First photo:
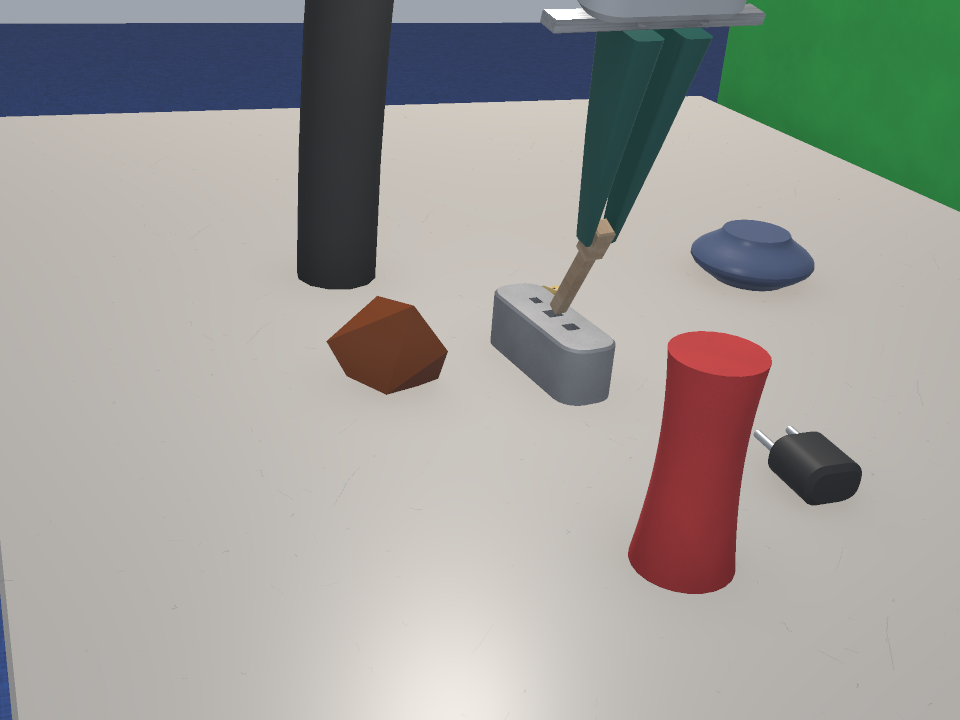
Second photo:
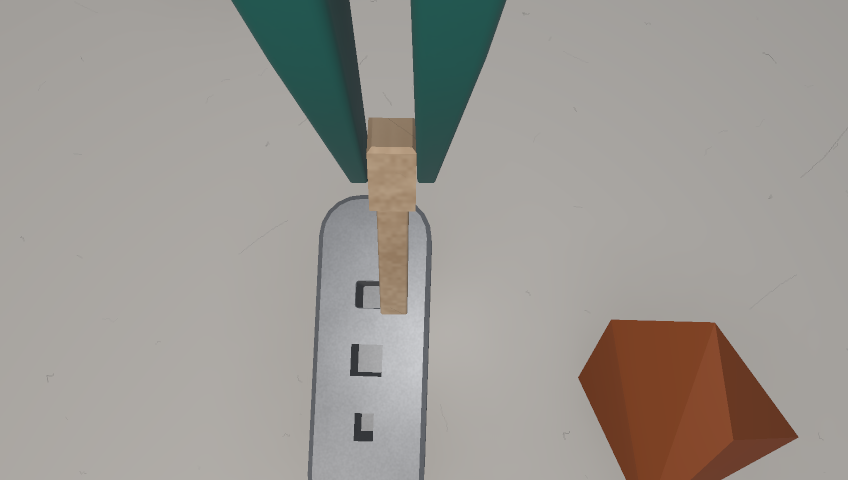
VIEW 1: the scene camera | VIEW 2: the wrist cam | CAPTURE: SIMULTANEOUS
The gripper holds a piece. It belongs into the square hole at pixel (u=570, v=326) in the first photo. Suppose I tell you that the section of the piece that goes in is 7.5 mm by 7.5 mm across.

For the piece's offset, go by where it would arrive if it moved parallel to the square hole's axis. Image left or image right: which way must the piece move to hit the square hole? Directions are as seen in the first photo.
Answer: Image right

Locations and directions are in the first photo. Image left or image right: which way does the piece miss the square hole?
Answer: Image left

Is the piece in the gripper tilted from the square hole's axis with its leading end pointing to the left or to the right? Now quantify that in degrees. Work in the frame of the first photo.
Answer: 15° left

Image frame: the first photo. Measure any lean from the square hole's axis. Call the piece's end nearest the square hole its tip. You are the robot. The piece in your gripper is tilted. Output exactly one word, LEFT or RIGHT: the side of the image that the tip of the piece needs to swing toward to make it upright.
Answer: RIGHT

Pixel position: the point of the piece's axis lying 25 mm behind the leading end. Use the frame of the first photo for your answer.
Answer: (573, 280)

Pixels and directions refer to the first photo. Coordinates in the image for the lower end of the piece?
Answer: (557, 308)

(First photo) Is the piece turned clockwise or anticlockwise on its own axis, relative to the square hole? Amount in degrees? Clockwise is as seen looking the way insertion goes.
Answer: 2° anticlockwise

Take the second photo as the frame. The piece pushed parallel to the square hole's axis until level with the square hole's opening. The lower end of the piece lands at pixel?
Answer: (396, 305)

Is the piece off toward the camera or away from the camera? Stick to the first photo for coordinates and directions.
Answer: toward the camera

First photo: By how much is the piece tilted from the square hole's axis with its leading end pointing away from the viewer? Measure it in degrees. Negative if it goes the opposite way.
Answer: 26

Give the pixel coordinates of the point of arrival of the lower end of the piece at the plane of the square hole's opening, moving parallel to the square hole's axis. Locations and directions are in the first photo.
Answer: (555, 326)

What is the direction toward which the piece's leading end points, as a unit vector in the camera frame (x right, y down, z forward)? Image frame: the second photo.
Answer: [-0.03, 0.60, 0.80]

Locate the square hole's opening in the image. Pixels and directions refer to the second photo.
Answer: (369, 294)

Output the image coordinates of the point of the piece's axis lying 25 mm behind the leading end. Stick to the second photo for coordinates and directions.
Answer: (393, 251)

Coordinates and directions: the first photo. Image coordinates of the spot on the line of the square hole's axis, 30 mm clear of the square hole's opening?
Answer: (576, 275)

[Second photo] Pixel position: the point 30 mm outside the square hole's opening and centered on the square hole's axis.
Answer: (359, 288)

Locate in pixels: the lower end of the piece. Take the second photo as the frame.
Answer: (394, 303)

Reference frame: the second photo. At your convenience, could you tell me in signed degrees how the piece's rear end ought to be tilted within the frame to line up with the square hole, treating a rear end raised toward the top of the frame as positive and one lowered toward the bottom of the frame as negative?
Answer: -30°

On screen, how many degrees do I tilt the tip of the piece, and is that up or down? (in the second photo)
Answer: 30°, up

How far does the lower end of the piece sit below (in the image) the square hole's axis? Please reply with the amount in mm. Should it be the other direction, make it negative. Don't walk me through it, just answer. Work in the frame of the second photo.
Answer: 3.1

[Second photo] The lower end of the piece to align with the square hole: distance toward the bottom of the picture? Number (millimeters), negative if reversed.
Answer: -3.1
